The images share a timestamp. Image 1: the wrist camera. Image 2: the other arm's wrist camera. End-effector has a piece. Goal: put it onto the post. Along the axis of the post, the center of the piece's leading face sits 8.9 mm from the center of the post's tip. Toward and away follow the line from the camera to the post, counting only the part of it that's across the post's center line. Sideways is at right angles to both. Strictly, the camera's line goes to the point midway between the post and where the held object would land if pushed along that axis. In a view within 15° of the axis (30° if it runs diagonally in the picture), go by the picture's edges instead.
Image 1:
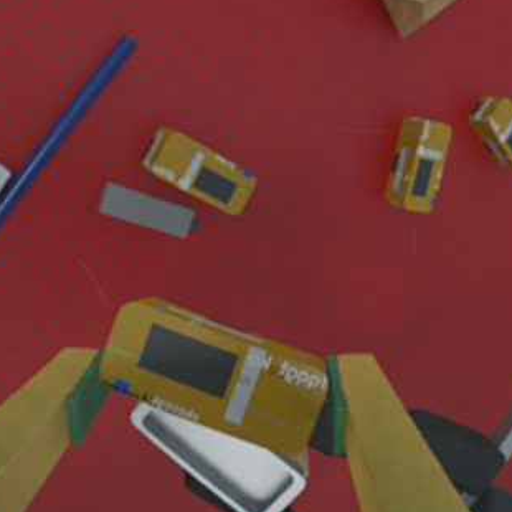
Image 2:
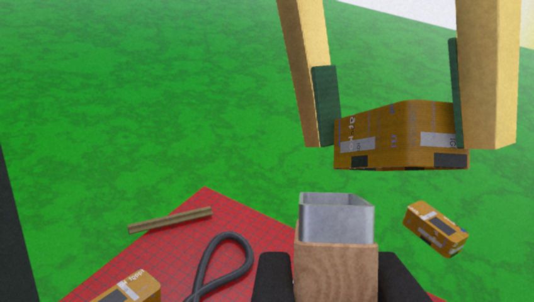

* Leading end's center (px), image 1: (221, 368)
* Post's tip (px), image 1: (217, 452)
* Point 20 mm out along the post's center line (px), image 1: (208, 476)
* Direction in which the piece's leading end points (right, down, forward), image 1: [0.05, 0.24, 0.97]
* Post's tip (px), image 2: (331, 198)
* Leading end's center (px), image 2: (392, 169)
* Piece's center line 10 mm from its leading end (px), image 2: (392, 139)
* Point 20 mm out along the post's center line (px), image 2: (332, 132)
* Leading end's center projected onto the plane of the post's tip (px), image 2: (392, 196)
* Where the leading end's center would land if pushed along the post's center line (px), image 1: (225, 361)
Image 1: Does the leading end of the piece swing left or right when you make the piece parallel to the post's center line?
Left
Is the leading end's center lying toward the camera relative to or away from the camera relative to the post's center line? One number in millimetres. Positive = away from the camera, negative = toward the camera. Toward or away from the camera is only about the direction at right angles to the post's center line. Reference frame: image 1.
-24.7
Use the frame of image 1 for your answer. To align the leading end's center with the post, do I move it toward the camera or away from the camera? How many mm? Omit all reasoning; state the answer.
Away, 24.7 mm
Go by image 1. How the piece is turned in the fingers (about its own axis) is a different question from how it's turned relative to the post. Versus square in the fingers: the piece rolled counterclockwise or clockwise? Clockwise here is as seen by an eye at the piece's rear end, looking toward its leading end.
Clockwise
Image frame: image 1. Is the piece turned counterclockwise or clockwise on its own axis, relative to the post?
Counterclockwise
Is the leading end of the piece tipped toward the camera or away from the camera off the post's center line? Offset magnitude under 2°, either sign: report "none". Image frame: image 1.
none
